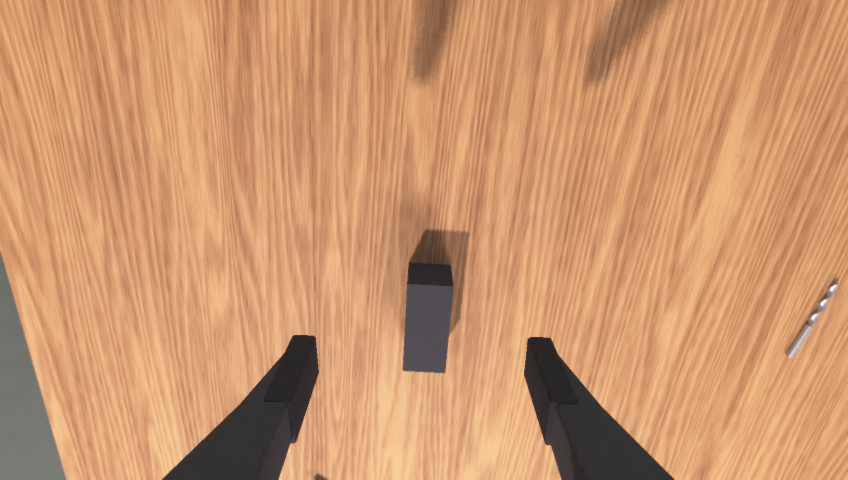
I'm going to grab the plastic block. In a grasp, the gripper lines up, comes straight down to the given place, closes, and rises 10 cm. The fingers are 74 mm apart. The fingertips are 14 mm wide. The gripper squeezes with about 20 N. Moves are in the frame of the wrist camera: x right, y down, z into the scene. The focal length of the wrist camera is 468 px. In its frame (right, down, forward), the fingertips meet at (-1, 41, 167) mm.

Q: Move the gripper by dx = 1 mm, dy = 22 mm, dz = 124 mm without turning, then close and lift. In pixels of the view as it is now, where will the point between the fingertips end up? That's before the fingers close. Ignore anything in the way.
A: (423, 341)

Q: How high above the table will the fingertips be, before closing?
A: 7 mm

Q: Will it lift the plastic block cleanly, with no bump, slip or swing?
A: Yes
